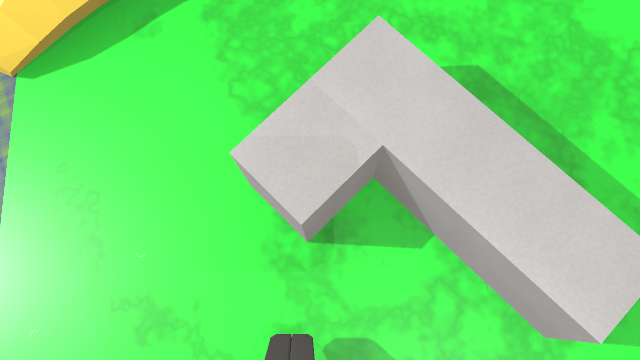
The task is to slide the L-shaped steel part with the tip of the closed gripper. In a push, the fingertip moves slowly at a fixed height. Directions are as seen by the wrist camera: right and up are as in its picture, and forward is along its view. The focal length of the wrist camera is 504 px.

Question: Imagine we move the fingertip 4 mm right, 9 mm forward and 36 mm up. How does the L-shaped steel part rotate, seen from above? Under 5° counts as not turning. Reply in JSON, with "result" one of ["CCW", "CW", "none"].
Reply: {"result": "CW"}
